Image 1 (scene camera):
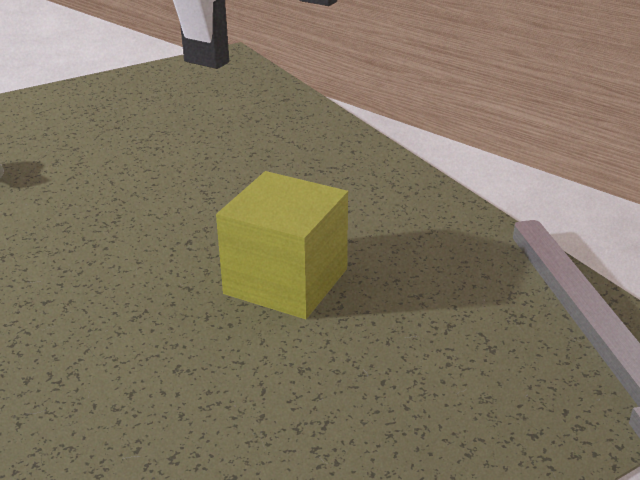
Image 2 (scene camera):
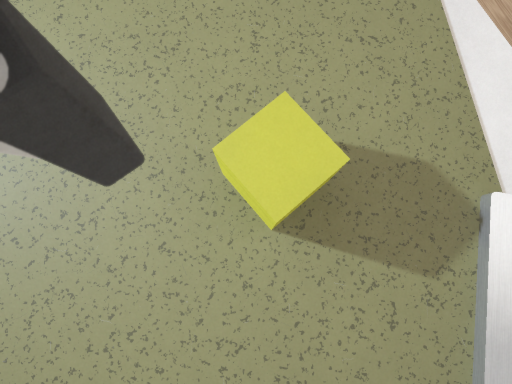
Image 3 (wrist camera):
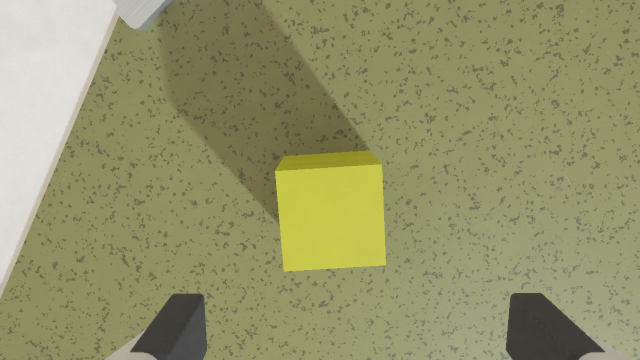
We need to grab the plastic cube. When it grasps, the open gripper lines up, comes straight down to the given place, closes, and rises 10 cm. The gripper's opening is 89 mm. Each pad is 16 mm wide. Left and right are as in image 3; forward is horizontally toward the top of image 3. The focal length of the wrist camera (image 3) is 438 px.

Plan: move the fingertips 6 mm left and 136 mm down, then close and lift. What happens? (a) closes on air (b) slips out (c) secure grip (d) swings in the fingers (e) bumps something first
c
